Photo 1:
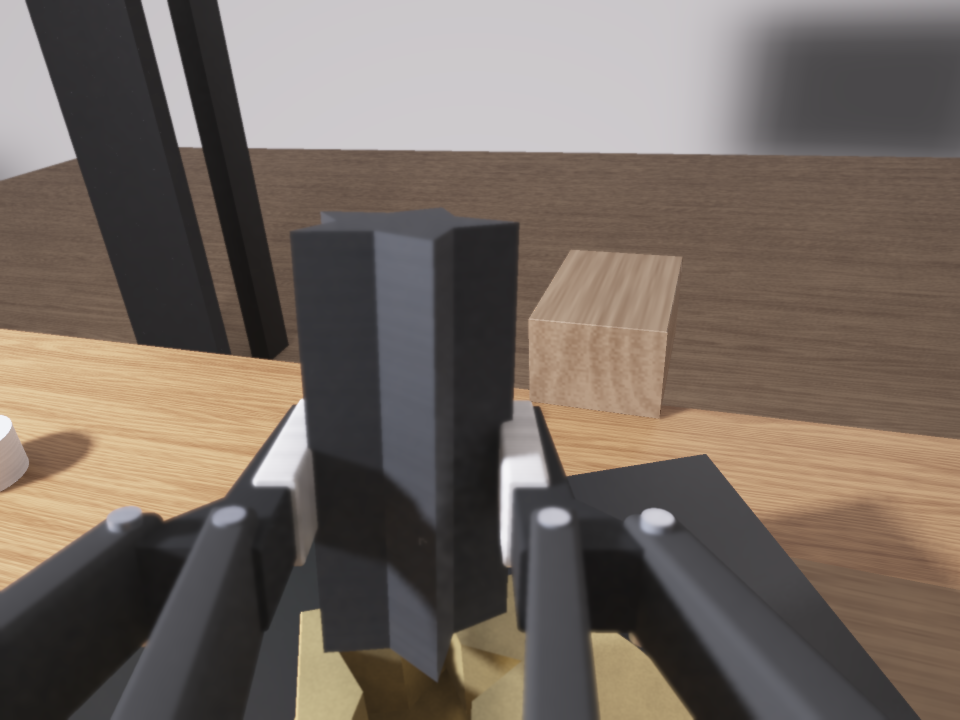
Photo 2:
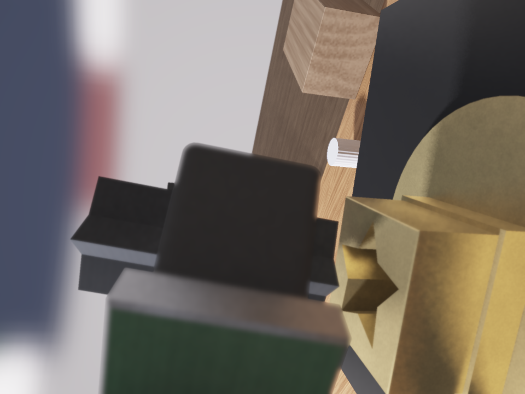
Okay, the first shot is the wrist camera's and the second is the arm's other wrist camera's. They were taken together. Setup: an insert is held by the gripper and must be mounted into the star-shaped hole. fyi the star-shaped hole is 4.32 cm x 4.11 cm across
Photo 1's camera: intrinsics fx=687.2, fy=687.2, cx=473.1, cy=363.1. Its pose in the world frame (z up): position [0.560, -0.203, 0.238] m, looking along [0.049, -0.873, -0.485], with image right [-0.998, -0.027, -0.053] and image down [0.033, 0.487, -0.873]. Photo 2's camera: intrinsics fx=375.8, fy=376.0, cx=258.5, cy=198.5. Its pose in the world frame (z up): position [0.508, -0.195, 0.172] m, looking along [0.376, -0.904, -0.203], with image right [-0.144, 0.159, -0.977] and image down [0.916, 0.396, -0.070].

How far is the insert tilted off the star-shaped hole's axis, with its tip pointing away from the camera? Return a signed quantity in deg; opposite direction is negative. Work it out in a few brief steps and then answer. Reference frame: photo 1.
Tip at (411,612)
50 mm back along its center line: (406,402)
If it were straight, that would be at (385,422)
The difference has a component of 20.6 px away from the camera
At about 2.84 px/mm, that's 20.6 / 2.84 = 7.3 mm
Its back end leans asin(7.3 / 50) = 8° that way, so its tip points toward the camera
=> -8
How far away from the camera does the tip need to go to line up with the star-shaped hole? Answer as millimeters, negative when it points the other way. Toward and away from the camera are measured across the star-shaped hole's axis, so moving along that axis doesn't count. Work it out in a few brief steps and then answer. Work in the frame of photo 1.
Photo 1: tip at (411,612), star-shaped hole at (420,680)
Photo 2: tip at (323,271), star-shaped hole at (363,281)
Let g be the gap along the axis, d the offset away from photo 1's camera, and s the offset to the right in photo 1
s ≈ 0.2 mm
In photo 1 it looks 13.9 mm out along the axis: 0.6 g + 0.8 d = 13.9
In photo 2 it looks 14.2 mm out along the axis: 0.89 g + 0.43 d - 0.18 s = 14.2
Solving: g = 11.9 mm, d = 8.4 mm
=> -8.4
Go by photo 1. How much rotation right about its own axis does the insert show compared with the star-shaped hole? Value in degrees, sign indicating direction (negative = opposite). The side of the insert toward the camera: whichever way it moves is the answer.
-10
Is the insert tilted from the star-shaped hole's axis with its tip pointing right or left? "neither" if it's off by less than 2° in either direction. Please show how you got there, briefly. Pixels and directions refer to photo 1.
Tip at (411,612)
50 mm back along its center line: (406,402)
If it were straight, that would be at (385,422)
The difference has a component of 24.3 px right
At about 5.32 px/mm, that's 24.3 / 5.32 = 4.6 mm
Its back end leans asin(4.6 / 50) = 5° that way, so its tip points left
=> left
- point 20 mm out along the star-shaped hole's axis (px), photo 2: (310,280)
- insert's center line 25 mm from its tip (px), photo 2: (258,259)
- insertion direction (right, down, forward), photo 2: [0.98, 0.07, 0.20]
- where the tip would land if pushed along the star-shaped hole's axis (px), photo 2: (353,272)
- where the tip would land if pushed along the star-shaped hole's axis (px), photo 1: (416,648)
